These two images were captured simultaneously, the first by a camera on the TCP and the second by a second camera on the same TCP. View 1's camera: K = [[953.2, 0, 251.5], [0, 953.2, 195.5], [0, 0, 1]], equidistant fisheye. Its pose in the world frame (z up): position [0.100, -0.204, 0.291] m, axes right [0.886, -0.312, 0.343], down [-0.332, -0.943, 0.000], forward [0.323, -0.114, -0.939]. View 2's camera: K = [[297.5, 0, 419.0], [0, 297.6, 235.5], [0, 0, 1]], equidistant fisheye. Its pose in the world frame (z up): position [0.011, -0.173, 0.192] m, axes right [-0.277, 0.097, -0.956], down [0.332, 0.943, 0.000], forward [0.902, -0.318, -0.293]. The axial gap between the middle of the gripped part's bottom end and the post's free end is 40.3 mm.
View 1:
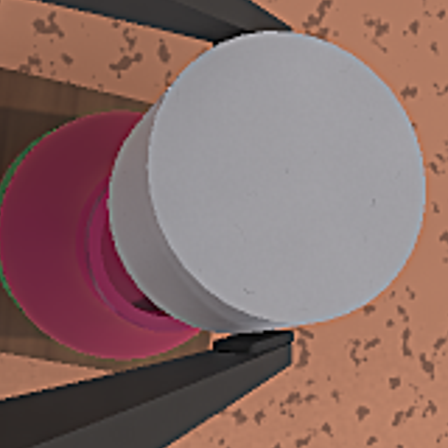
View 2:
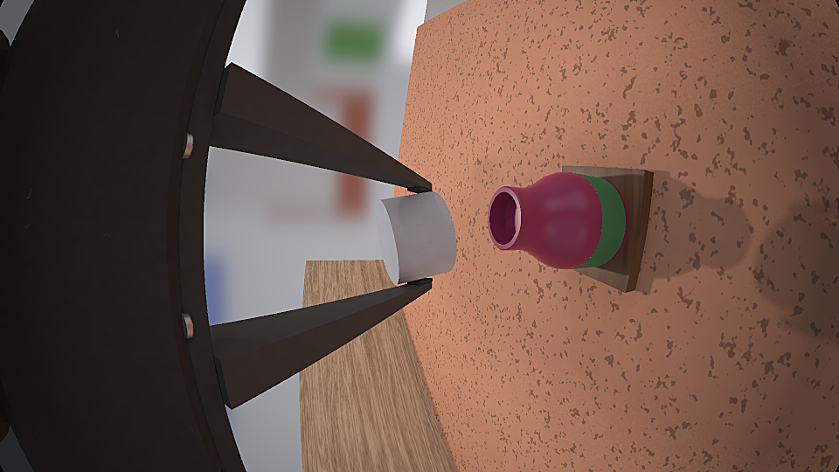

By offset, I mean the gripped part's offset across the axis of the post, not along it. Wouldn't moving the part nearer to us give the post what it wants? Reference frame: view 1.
No
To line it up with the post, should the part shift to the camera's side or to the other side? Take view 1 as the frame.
the other side
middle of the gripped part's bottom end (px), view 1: [232, 207]
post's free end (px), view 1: [172, 244]
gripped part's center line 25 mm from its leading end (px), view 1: [285, 177]
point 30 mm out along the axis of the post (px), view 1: [215, 252]
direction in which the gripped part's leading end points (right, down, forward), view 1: [-0.33, 0.19, 0.92]
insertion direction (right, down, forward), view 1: [-0.34, 0.00, 0.94]
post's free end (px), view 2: [502, 218]
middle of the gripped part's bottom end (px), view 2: [438, 232]
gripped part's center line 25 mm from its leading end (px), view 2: [392, 241]
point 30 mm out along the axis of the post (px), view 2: [456, 216]
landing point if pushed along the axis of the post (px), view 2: [503, 232]
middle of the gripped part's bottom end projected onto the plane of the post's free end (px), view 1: [170, 205]
